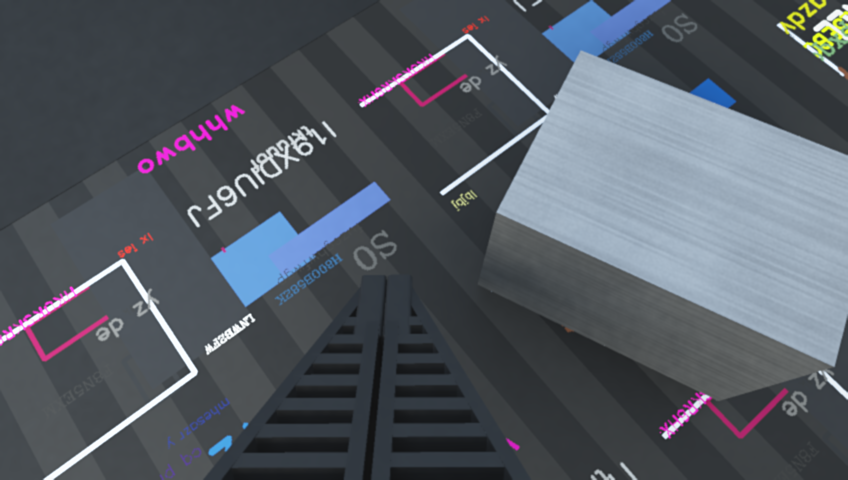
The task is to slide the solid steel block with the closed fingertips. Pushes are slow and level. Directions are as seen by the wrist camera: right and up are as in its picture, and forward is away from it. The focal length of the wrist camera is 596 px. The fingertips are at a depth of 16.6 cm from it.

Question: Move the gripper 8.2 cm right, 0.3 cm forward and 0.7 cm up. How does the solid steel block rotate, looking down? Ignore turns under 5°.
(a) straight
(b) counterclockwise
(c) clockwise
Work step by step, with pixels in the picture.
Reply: The push goes from [387, 296] to [676, 269].
In the picture, it goes mostly right.
The center of mass is at [653, 235]. Projected to the push's height, it's at [667, 218].
The push's line passes below the center of mass.
Pushing right, below the center of mass, turns it counterclockwise.
Answer: b

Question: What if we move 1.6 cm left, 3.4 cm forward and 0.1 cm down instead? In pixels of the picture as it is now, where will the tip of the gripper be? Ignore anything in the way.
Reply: [346, 290]
